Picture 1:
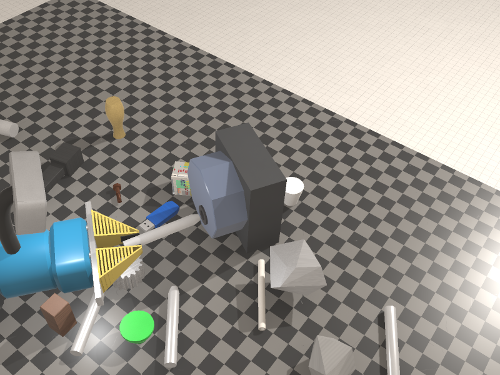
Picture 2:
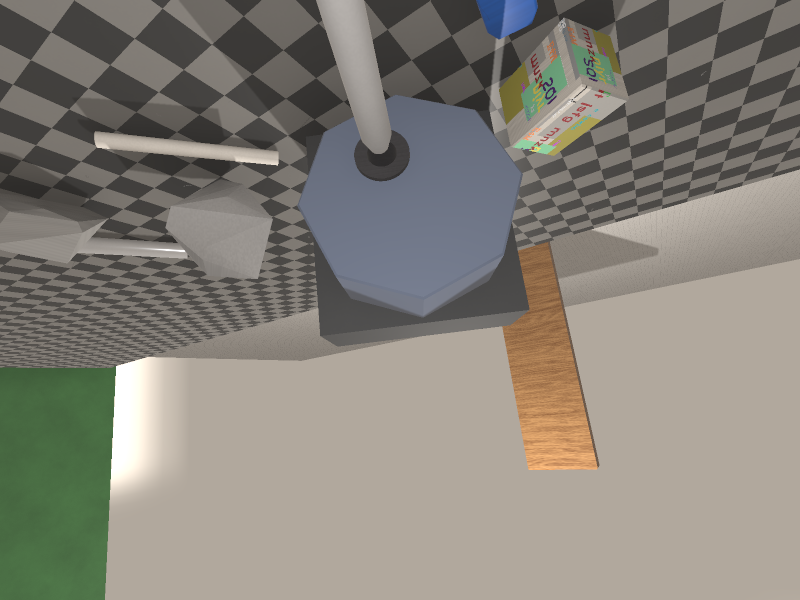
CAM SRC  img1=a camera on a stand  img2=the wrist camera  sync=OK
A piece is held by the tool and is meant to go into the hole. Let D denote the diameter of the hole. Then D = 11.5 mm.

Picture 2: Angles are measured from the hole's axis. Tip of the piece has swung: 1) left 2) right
2

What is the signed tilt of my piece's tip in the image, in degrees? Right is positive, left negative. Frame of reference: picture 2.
4°

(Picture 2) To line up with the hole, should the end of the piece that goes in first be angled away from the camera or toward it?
away

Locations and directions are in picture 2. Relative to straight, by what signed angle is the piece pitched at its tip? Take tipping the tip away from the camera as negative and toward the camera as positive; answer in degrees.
+3°
